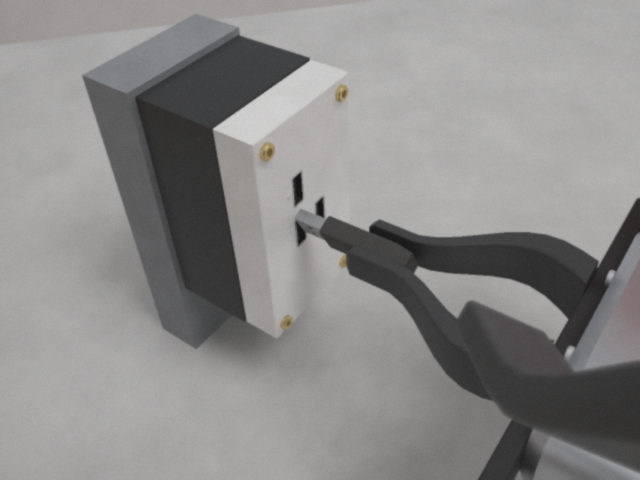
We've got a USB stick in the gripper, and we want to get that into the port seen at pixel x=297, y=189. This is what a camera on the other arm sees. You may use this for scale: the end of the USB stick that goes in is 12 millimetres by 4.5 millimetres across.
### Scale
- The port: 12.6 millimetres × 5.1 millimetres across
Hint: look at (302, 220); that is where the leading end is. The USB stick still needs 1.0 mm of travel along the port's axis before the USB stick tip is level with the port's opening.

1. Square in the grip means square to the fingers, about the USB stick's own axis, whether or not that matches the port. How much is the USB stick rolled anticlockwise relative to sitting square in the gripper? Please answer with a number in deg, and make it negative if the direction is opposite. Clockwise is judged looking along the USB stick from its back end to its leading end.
26
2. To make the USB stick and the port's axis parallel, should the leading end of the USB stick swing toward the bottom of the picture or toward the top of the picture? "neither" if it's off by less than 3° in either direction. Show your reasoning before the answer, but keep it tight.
Leading end at (302, 220)
30 mm back along its center line: (371, 249)
If it were straight, that would be at (371, 251)
The difference has a component of 2.0 px toward the top of the picture
At about 2.86 px/mm, that's 2.0 / 2.86 = 0.7 mm
Its back end leans asin(0.7 / 30) = 1° that way, so its leading end points toward the bottom of the picture
Final answer: neither
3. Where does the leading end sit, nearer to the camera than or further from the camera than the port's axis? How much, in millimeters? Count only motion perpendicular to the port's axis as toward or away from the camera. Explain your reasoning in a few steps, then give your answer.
Leading end at (302, 220), port at (297, 189)
Gap along the axis ≈ 1.0 mm
Pushed straight in, it lands at (300, 219)
Its miss has a component of 14.6 px further from the camera
Scale that way ≈ 1.35 px/mm
Offset = 14.6 / 1.35 = 10.8 mm
Final answer: 10.8 mm further
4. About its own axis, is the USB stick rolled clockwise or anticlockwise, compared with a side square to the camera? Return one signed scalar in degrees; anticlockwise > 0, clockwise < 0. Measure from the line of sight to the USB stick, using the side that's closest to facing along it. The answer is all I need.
-15
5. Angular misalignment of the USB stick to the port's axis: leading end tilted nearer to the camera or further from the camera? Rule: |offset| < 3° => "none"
none
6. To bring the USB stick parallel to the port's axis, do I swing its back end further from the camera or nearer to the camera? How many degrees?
1° further
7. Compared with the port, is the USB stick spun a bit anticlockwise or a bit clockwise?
anticlockwise
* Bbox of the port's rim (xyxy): [292, 171, 303, 206]
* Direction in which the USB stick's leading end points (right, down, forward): [-0.81, -0.35, 0.47]
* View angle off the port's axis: 60°
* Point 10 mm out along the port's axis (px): (320, 199)
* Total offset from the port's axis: 14.4 mm
